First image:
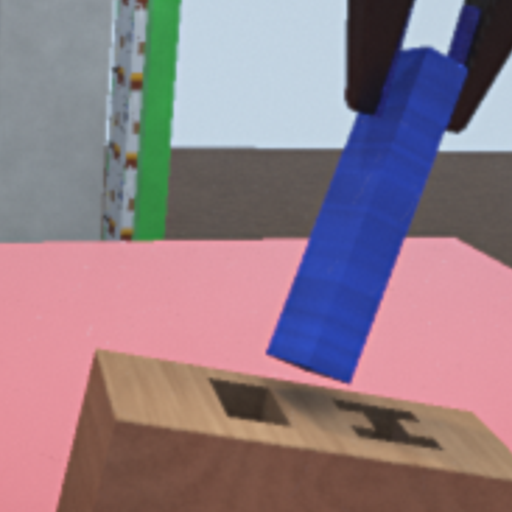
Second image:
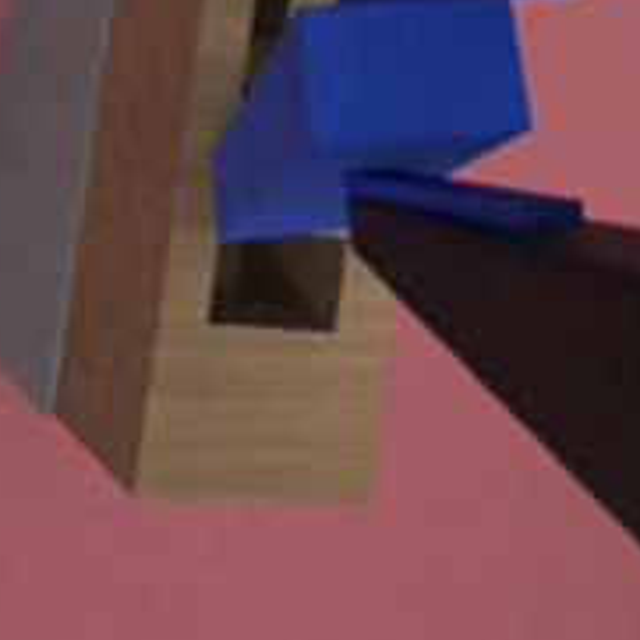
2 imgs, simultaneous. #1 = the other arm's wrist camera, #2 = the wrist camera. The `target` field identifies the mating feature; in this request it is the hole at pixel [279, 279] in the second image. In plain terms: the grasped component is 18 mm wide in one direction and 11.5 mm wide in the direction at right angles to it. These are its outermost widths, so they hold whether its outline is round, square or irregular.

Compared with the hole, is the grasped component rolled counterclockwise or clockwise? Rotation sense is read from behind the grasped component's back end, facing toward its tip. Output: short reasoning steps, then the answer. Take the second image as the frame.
Across its tip, its midline runs from (273, 151) to (283, 235)
Matched to the hole, that would run from (281, 151) to (275, 235)
So it's rolled about 11° counterclockwise
Answer: Counterclockwise

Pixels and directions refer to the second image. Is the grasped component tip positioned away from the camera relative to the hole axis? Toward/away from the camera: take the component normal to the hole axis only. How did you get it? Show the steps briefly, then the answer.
The second image: tip at (278, 193), hole at (279, 279)
The first image: tip at (306, 369), hole at (248, 401)
Let g be the gap along the axis, d the offset away from the second image's camera, and s the offset downward in the second image
s ≈ -11.3 mm
In the second image it looks -4.2 mm out along the axis: 0.45 g + 0.89 d + 0.06 s = -4.2
In the first image it looks 10.0 mm out along the axis: 0.94 g - 0.34 d - 0.05 s = 10.0
Solving: g = 7.3 mm, d = -7.6 mm
Answer: No

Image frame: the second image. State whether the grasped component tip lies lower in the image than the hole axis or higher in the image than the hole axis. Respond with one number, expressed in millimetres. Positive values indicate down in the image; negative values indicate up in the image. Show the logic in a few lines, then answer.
Tip at (278, 193), hole at (279, 279)
Gap along the axis ≈ 7.3 mm
Pushed straight in, it lands at (256, 187)
Its miss has a component of 80.5 px up in the image
Scale that way ≈ 7.11 px/mm
Offset = 80.5 / 7.11 = 11.3 mm
Answer: -11.3

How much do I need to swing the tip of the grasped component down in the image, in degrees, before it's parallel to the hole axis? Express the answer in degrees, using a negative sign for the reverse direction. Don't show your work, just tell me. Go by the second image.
-8

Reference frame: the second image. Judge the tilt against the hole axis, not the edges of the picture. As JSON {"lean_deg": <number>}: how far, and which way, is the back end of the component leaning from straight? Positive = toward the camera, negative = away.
{"lean_deg": 19}

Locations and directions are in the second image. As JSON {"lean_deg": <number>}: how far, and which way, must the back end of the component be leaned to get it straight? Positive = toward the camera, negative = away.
{"lean_deg": -19}
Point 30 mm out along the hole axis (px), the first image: (286, 267)
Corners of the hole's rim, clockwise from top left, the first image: (207, 377), (268, 387), (292, 427), (227, 417)
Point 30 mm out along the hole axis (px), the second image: (383, 320)
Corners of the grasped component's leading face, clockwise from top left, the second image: (209, 156), (337, 146), (347, 229), (217, 241)
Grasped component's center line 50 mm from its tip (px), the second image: (355, 122)
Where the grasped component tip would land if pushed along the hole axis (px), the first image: (297, 400)
